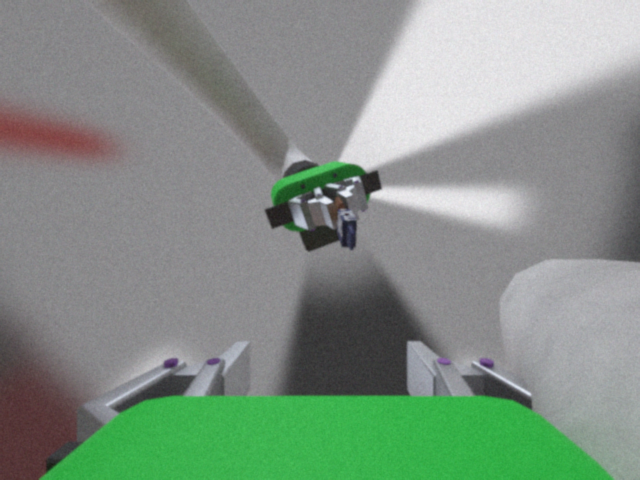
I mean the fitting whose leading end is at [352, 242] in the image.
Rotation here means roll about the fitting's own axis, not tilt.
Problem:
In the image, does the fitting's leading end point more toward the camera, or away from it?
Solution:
toward
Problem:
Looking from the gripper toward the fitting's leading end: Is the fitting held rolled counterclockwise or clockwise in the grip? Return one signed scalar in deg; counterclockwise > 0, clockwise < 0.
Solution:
17
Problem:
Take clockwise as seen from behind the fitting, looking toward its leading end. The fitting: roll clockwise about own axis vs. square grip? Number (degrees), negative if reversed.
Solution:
-17
